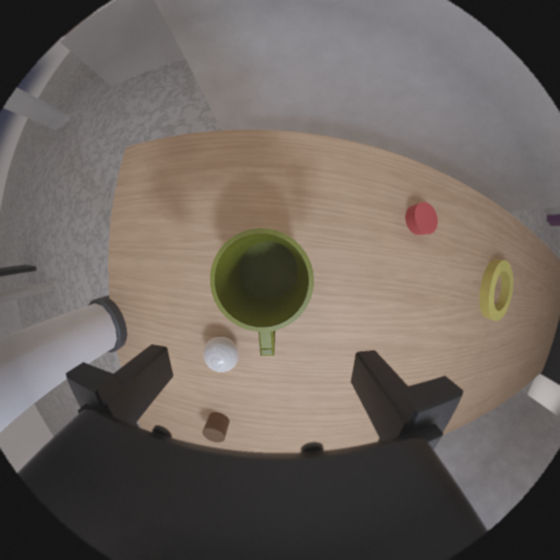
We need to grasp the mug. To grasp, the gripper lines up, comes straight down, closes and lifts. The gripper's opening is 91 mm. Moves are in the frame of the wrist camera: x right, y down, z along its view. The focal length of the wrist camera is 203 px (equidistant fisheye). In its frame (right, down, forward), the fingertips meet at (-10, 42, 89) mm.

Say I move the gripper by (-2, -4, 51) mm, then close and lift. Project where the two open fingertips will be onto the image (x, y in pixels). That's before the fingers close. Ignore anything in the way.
(202, 331) and (326, 333)

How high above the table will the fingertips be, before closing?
98 mm

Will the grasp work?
No

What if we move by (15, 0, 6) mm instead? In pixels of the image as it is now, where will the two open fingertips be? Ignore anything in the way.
(201, 360) and (372, 359)

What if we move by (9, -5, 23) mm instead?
(201, 341) and (353, 342)
